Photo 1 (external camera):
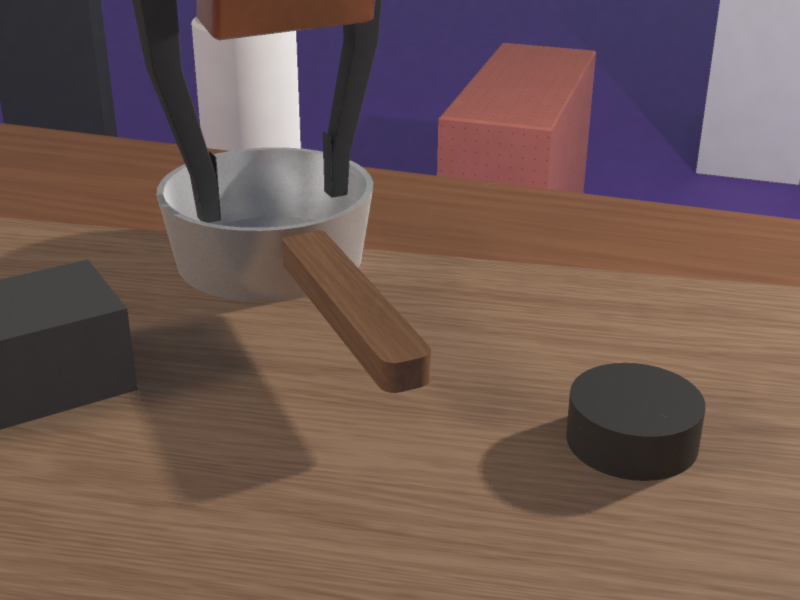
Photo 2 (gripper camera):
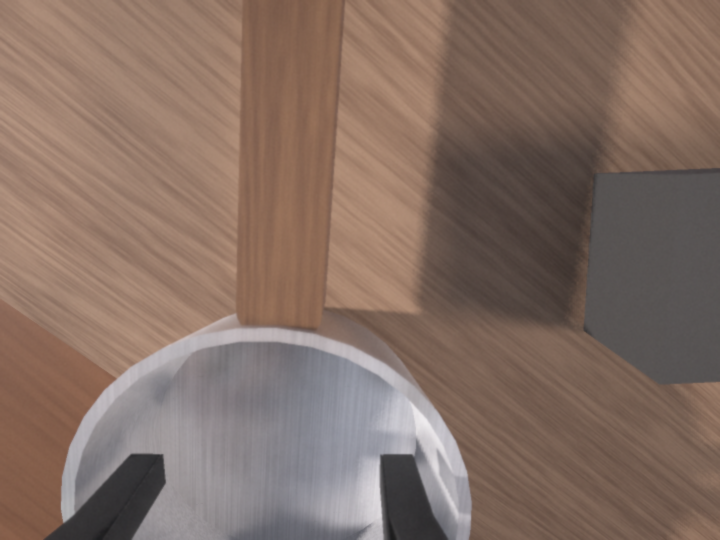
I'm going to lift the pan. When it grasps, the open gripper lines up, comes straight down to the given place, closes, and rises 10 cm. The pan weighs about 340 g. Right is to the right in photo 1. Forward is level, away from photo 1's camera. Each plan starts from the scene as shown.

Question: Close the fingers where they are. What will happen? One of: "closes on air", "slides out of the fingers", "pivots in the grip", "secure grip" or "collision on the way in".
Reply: closes on air

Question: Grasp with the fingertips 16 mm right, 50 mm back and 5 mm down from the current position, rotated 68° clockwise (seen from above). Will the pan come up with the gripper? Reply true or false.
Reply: false
